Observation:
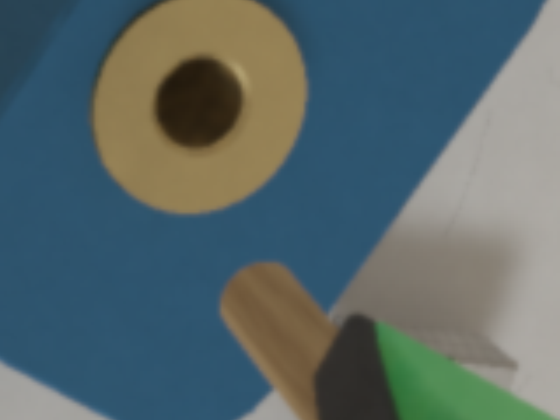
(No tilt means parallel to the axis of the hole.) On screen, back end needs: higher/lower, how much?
Higher, 7°
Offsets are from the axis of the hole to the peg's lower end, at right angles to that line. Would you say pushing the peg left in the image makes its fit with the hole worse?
Yes
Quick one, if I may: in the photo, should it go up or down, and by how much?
Up, 9.1 mm
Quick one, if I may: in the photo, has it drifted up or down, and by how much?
Down, 9.1 mm
